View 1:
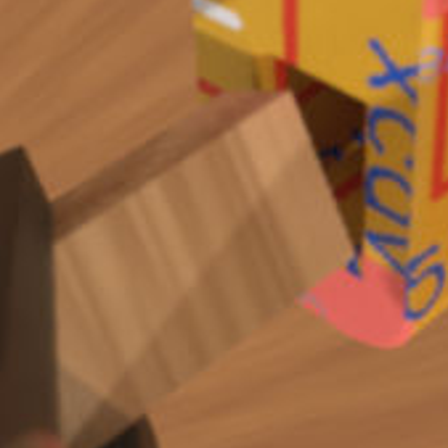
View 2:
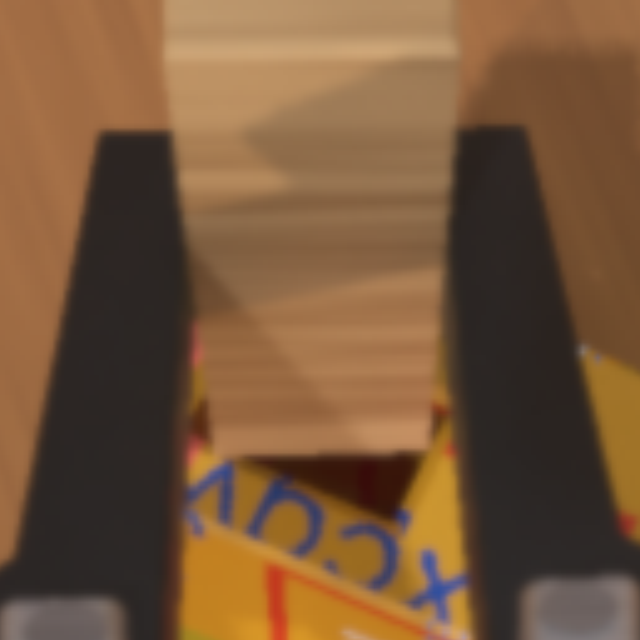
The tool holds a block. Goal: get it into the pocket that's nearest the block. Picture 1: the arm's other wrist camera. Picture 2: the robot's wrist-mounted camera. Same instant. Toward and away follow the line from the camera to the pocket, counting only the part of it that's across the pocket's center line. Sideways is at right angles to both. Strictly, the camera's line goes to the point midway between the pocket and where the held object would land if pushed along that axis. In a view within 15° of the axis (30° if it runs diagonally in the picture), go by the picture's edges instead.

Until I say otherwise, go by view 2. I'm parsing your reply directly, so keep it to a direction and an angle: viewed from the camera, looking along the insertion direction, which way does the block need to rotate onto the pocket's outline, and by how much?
clockwise 27°
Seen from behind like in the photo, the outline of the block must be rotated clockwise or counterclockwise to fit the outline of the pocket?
clockwise
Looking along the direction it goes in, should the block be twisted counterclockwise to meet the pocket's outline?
No.
